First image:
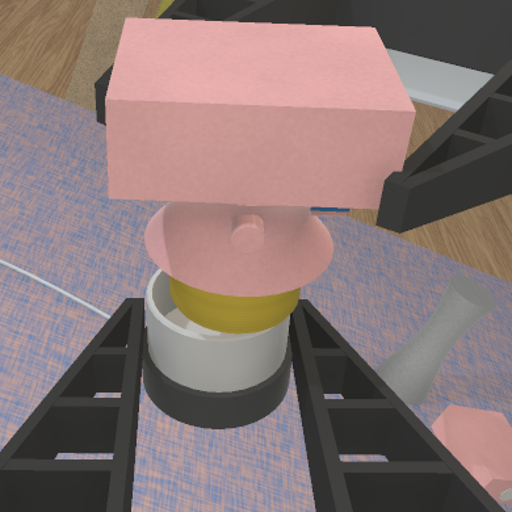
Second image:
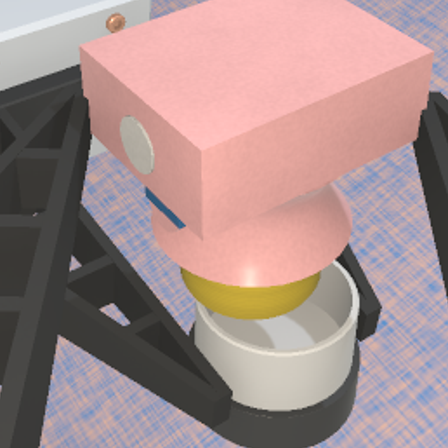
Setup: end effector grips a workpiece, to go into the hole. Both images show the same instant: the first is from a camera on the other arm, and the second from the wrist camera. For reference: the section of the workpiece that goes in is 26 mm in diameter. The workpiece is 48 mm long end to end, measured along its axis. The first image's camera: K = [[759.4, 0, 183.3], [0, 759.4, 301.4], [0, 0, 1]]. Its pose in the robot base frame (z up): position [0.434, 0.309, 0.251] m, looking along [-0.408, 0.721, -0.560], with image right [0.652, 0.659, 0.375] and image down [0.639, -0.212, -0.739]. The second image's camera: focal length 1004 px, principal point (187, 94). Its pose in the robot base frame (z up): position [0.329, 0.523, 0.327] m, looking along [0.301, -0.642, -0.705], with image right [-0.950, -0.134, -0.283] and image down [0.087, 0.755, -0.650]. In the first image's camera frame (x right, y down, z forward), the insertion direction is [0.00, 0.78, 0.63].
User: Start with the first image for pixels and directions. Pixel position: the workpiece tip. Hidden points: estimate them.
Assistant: (233, 293)

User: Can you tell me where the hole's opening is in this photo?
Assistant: (218, 291)

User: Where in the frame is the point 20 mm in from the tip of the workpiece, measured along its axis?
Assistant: (241, 208)

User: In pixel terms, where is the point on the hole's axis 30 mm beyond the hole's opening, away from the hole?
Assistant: (223, 162)

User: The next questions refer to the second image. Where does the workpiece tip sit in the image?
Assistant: (250, 270)

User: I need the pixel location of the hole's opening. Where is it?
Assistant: (276, 292)

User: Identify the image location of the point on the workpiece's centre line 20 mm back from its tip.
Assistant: (251, 186)

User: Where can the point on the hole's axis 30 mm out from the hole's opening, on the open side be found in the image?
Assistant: (285, 161)

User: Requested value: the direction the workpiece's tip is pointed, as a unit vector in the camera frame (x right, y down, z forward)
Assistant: [0.02, 0.83, 0.55]

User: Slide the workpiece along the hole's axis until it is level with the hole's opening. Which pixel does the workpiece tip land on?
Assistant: (249, 283)

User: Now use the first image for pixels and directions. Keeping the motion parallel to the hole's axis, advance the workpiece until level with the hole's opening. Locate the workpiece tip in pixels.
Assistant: (232, 305)

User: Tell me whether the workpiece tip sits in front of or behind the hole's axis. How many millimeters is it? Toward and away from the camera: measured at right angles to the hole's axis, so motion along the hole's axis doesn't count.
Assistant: 4.5 mm in front

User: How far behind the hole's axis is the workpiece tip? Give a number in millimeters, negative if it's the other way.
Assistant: -4.5

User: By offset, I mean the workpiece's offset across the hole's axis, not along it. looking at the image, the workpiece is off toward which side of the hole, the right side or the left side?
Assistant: the right side

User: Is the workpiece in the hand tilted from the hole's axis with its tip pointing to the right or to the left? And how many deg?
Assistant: 2 degrees left

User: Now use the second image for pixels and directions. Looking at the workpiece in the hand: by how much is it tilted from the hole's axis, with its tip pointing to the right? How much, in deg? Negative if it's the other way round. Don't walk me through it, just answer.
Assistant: 1

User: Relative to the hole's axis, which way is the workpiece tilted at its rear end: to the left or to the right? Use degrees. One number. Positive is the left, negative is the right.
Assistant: 1
